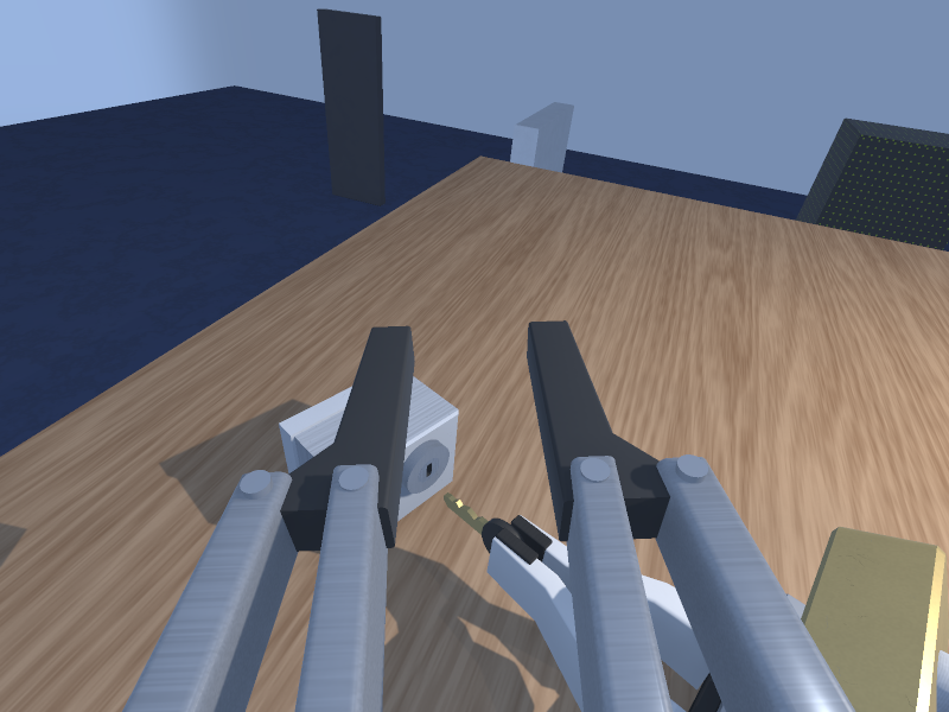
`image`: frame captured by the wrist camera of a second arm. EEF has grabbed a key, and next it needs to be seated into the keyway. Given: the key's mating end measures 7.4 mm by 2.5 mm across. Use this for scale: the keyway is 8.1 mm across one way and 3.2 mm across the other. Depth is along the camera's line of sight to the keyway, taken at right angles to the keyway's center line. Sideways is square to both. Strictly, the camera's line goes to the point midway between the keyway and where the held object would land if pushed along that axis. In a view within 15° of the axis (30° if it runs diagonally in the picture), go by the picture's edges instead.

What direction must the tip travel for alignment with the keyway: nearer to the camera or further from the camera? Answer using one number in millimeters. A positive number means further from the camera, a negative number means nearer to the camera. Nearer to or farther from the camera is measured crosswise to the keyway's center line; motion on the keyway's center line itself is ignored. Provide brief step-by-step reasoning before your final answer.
Tip at (445, 495), keyway at (429, 470)
Gap along the axis ≈ 15.9 mm
Pushed straight in, it lands at (421, 474)
Its miss has a component of 2.5 px nearer to the camera
Scale that way ≈ 1.02 px/mm
Offset = 2.5 / 1.02 = 2.5 mm
=> 2.5
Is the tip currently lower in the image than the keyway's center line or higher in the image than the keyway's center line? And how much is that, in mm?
3.8 mm lower
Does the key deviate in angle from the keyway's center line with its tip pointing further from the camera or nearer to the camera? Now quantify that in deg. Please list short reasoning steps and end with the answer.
If it were straight, the key would be seen about 65° from end-on
It's seen about 64° from end-on
Its rear end leans 65 - 64 = 1° nearer to the camera, so its tip points further from the camera
=> 1° further
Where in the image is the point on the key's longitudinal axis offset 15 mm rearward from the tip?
(470, 515)
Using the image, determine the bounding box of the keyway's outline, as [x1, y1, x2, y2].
[426, 462, 431, 477]
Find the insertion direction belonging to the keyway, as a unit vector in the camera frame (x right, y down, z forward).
[-0.72, -0.46, 0.52]
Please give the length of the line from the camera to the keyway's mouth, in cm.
24.5 cm
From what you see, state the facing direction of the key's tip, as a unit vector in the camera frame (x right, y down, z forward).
[-0.73, -0.43, 0.53]
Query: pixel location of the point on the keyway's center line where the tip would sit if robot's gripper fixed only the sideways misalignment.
(452, 490)
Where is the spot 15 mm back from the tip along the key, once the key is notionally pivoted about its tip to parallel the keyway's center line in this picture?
(469, 516)
